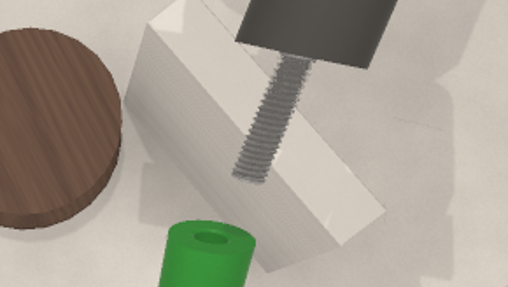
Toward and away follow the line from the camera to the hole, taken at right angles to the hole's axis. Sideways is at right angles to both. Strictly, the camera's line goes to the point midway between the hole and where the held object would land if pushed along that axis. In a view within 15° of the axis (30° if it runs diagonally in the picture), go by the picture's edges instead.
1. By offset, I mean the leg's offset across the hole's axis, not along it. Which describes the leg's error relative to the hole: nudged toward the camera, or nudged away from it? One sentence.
It's nudged toward the camera.
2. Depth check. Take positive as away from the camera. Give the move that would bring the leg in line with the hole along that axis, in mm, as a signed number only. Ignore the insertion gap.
+3.4
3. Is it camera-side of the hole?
Yes.
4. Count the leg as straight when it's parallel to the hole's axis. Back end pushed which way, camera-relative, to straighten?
Toward the camera.
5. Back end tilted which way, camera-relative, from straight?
Away from the camera.
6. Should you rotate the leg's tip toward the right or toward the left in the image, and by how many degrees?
Toward the right, 8°
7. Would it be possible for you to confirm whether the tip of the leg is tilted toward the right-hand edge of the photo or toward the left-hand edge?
It is tilted toward the left-hand edge.
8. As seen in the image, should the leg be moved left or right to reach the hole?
Left
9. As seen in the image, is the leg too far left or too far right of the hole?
Too far right
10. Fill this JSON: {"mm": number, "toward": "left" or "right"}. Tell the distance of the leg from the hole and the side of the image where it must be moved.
{"mm": 3.7, "toward": "left"}
